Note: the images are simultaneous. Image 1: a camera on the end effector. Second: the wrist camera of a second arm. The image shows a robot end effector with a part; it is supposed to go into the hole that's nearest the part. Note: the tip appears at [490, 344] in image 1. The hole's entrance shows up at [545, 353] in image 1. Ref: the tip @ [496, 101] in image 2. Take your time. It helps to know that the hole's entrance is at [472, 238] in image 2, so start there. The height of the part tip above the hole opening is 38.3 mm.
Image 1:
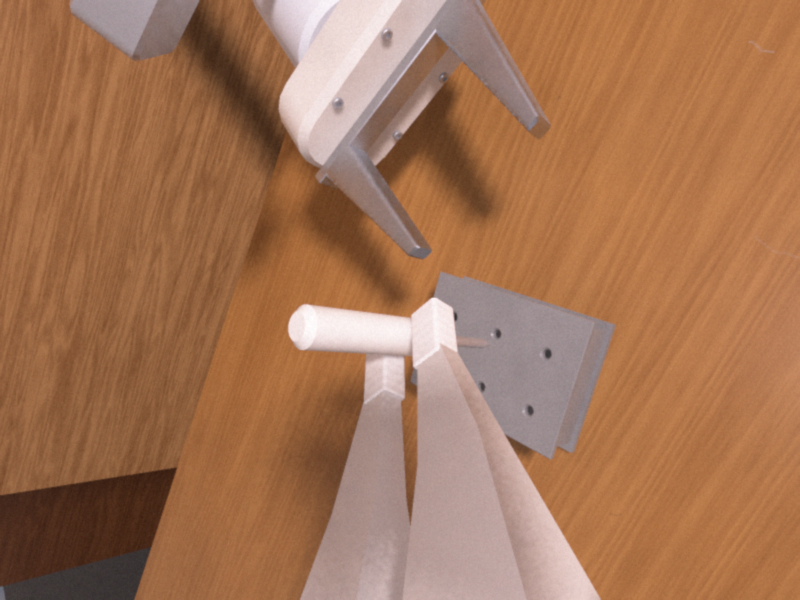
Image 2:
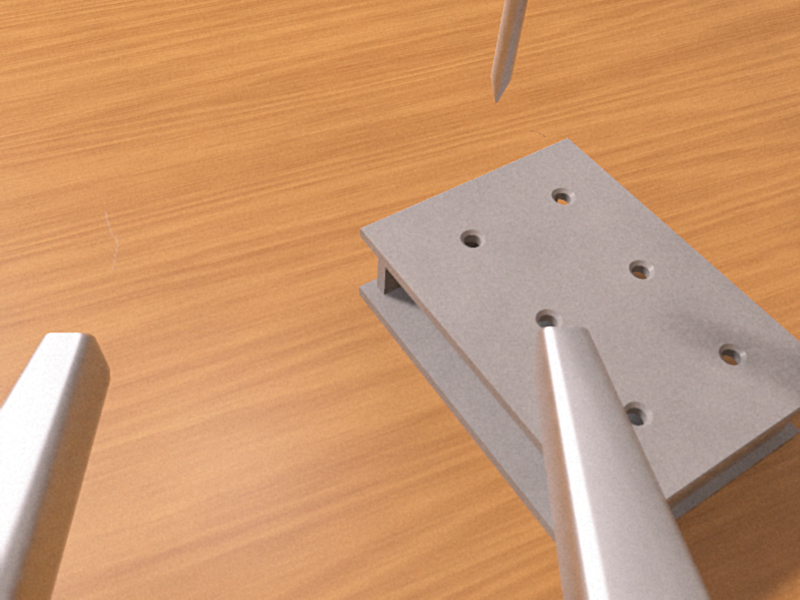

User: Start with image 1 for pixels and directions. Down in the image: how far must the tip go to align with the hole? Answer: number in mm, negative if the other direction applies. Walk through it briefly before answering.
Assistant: Tip at [490, 344], hole at [545, 353]
Gap along the axis ≈ 38.3 mm
Pushed straight in, it lands at [542, 345]
Its miss has a component of 7.9 px up in the image
Scale that way ≈ 2.45 px/mm
Offset = 7.9 / 2.45 = 3.2 mm
=> 3.2
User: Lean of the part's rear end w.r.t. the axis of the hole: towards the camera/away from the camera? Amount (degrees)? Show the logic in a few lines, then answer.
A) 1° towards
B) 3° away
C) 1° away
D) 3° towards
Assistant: If it were straight, the part would be seen about 33° from end-on
It's seen about 36° from end-on
Its rear end leans 36 - 33 = 3° away from the camera, so its tip points towards the camera
=> B
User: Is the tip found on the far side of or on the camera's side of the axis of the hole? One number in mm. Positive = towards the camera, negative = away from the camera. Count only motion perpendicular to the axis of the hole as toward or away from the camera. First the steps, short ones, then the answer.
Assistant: Image 1: tip at [490, 344], hole at [545, 353]
Image 2: tip at [496, 101], hole at [472, 238]
Let g be the gap along the axis, d the offset away from image 1's camera, and s the offset downward in image 1
s ≈ -3.2 mm
In image 1 it looks 18.9 mm out along the axis: 0.46 g + 0.89 d + 0.01 s = 18.9
In image 2 it looks 23.8 mm out along the axis: 0.69 g - 0.33 d + 0.64 s = 23.8
Solving: g = 38.2 mm, d = 1.5 mm
=> -1.5
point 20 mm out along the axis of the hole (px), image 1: [520, 353]
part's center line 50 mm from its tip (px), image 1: [388, 335]
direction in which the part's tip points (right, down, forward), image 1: [0.71, 0.11, 0.69]
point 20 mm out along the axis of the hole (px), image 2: [485, 167]
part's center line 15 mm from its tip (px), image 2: [511, 27]
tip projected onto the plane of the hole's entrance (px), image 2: [470, 251]
